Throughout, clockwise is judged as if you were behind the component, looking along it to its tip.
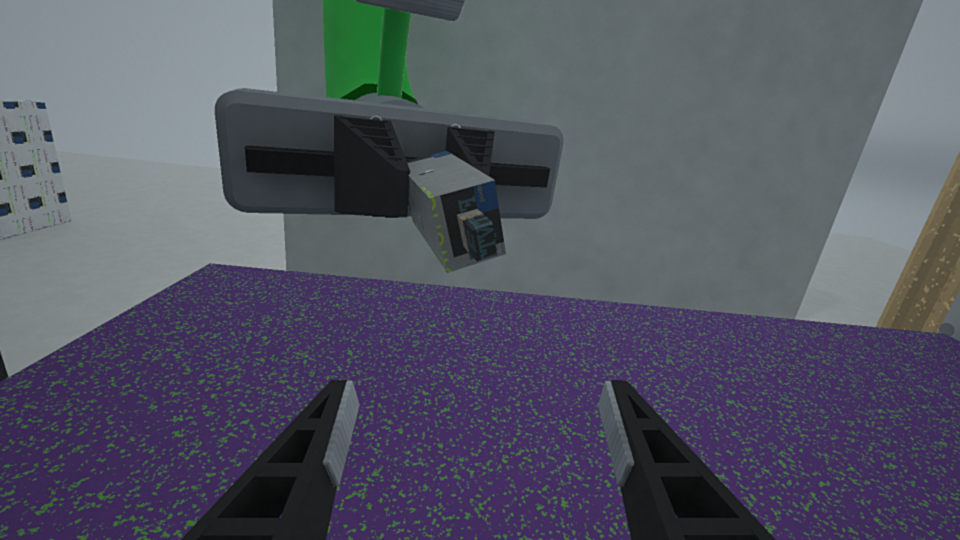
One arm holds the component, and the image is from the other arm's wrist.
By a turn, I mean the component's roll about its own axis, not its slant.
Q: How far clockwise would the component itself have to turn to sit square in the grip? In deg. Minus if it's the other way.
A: -18
